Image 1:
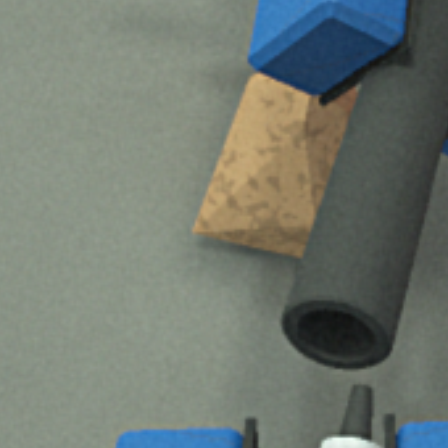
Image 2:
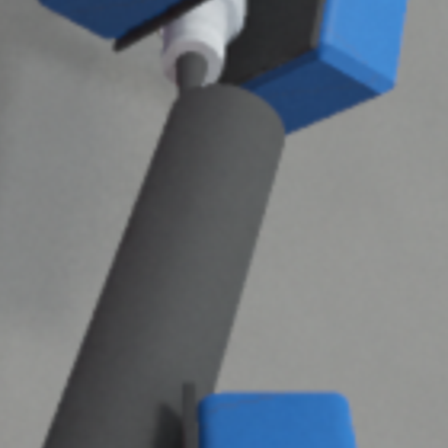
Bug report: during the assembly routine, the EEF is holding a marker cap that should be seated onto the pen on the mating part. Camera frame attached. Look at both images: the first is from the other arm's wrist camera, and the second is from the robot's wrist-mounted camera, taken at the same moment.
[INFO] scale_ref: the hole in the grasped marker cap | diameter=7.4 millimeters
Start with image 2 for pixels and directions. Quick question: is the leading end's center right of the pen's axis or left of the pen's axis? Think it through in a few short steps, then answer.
Leading end at (227, 126), pen at (188, 99)
Gap along the axis ≈ 3.7 mm
Pushed straight on, it lands at (228, 101)
Its miss has a component of 40.0 px right
Scale that way ≈ 11.28 px/mm
Offset = 40.0 / 11.28 = 3.5 mm
Final answer: right

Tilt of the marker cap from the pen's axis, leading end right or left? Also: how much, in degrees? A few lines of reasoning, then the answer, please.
Leading end at (227, 126)
30 mm back along its center line: (133, 410)
If it were straight, that would be at (213, 385)
The difference has a component of 79.1 px left
At about 14.24 px/mm, that's 79.1 / 14.24 = 5.6 mm
Its rear end leans asin(5.6 / 30) = 11° that way, so its leading end points right
Final answer: 11 degrees right

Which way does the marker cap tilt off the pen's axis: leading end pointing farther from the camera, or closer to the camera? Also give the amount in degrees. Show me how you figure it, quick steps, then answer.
Leading end at (227, 126)
30 mm back along its center line: (133, 410)
If it were straight, that would be at (213, 385)
The difference has a component of 40.0 px farther from the camera
At about 9.99 px/mm, that's 40.0 / 9.99 = 4.0 mm
Its rear end leans asin(4.0 / 30) = 8° that way, so its leading end points closer to the camera
Final answer: 8 degrees closer
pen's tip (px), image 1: (362, 388)
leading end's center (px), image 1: (336, 335)
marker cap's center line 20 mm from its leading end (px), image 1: (382, 179)
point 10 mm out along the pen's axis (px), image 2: (182, 169)
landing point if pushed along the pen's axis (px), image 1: (329, 374)
